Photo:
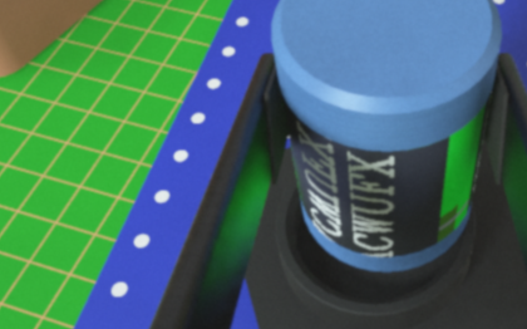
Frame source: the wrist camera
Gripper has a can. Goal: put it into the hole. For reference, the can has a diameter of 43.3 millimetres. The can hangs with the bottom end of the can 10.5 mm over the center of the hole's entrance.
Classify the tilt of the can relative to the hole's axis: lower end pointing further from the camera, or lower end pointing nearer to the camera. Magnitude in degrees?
0°

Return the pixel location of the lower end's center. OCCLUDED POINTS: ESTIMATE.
(386, 197)

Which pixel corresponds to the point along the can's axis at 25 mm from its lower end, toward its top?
(386, 140)

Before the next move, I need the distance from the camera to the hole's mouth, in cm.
19.3 cm

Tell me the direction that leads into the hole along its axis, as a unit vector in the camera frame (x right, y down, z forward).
[0.00, 0.62, 0.79]

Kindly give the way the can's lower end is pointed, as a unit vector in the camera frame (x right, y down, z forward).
[0.00, 0.62, 0.79]

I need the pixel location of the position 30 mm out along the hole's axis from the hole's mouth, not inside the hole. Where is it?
(374, 154)

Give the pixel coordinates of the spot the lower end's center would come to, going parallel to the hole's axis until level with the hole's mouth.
(386, 217)

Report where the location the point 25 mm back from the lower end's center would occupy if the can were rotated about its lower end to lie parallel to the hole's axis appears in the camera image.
(386, 140)
